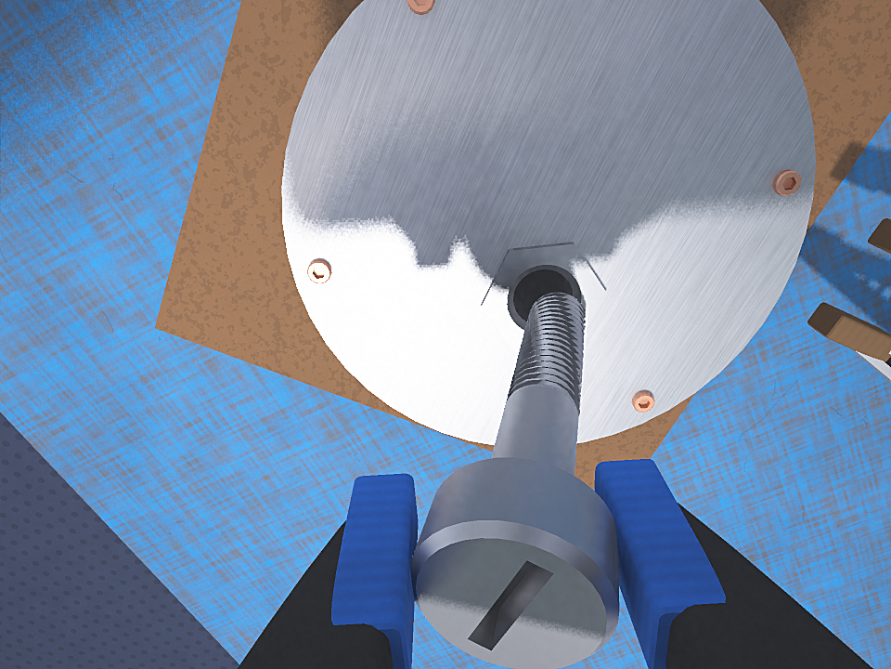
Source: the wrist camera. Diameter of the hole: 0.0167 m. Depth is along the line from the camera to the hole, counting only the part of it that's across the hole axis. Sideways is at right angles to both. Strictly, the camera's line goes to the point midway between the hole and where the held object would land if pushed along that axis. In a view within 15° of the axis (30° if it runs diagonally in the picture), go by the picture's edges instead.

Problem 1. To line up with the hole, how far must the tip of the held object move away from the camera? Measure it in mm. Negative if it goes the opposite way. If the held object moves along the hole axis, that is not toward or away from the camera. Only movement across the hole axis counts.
-5.4
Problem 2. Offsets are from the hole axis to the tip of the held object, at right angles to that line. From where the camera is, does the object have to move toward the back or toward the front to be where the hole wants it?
front
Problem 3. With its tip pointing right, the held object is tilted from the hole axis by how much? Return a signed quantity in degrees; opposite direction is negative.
15
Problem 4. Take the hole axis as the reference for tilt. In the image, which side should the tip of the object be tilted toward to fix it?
Left
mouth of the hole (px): (544, 300)
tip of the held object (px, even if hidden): (557, 316)
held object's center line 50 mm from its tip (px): (539, 425)
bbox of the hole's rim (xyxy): [514, 271, 573, 328]
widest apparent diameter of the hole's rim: 61 px
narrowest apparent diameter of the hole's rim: 55 px
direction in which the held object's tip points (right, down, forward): [0.24, -0.47, 0.85]
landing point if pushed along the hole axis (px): (556, 314)
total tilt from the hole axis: 15 degrees
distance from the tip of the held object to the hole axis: 5.6 mm
